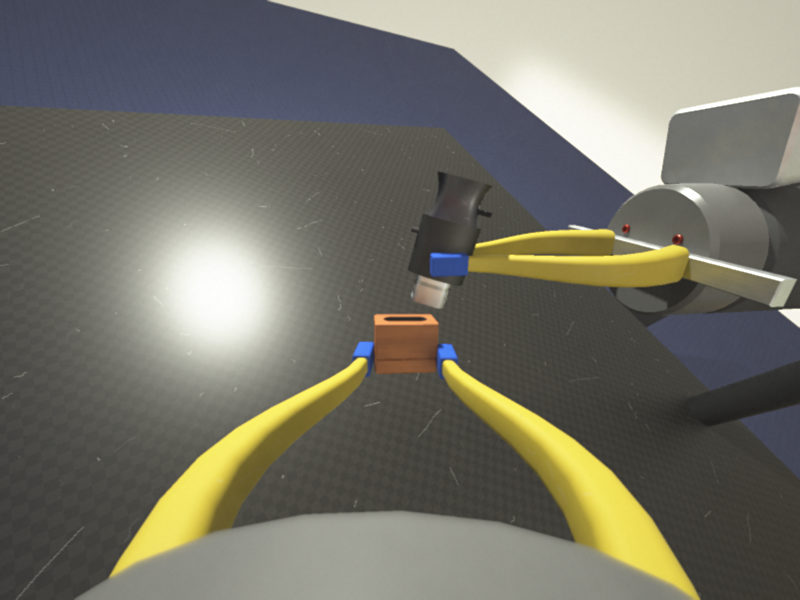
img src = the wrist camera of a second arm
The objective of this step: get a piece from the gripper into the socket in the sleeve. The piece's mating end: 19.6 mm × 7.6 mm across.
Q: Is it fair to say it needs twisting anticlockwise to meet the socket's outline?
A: Yes
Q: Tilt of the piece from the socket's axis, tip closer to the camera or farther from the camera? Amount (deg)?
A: 8.0° farther
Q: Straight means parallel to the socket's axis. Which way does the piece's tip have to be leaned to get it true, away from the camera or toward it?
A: Toward
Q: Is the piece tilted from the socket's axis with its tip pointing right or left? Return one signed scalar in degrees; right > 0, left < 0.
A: -13.6
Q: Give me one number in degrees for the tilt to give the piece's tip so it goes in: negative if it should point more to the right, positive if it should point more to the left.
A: -13.6°
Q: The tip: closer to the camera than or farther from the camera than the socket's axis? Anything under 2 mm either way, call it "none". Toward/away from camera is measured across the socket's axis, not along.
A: farther
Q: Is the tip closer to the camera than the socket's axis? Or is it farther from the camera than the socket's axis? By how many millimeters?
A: 27 mm farther
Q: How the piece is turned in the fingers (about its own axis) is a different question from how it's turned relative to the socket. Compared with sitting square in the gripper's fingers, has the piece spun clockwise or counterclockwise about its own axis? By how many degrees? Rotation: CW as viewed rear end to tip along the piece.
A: 15.5° clockwise
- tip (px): [426, 303]
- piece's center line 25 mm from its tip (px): [439, 261]
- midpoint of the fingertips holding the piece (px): [427, 259]
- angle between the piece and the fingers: 74.9°
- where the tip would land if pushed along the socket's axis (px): [426, 307]
